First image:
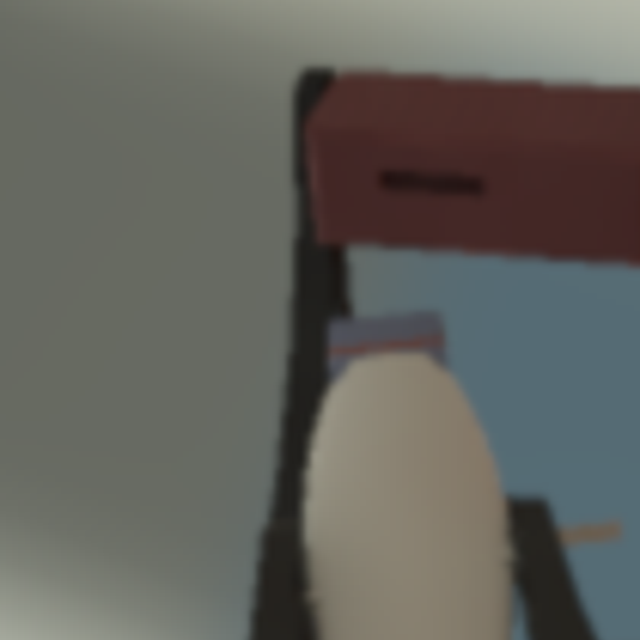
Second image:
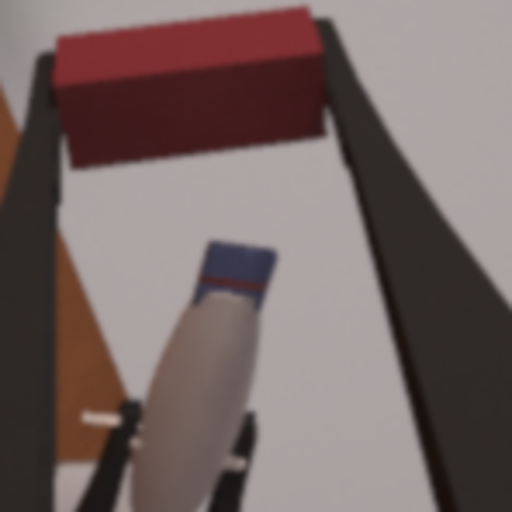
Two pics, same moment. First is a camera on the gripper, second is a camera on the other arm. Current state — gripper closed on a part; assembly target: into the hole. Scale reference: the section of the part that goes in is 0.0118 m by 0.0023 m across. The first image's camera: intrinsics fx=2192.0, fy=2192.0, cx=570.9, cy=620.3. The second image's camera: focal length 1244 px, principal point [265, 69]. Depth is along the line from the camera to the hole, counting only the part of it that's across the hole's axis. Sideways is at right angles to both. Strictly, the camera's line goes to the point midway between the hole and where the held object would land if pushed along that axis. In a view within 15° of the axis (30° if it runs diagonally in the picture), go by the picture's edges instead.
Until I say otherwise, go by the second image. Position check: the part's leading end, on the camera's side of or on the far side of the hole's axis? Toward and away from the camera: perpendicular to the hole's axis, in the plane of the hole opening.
camera's side
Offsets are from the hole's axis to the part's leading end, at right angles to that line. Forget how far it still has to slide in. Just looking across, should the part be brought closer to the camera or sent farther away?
farther away
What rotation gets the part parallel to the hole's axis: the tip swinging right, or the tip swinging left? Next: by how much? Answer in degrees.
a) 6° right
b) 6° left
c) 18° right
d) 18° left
d
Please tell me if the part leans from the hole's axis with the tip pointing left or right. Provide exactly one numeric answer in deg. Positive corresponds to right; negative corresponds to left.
+18
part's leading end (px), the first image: [385, 324]
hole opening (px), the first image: [430, 183]
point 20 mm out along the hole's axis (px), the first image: [381, 272]
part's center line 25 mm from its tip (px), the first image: [398, 452]
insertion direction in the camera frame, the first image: [0.20, -0.61, 0.77]
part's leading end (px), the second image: [243, 248]
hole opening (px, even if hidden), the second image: [230, 121]
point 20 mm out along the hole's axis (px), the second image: [241, 222]
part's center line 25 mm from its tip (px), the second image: [209, 360]
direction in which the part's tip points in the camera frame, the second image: [0.24, -0.84, -0.49]
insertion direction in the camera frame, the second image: [-0.07, -0.85, -0.52]
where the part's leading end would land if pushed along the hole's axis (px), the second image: [232, 141]
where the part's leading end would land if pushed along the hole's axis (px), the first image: [435, 228]
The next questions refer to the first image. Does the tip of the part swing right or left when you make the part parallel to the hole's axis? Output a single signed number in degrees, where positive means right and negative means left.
+15
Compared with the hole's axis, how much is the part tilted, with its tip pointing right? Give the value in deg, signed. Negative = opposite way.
-15
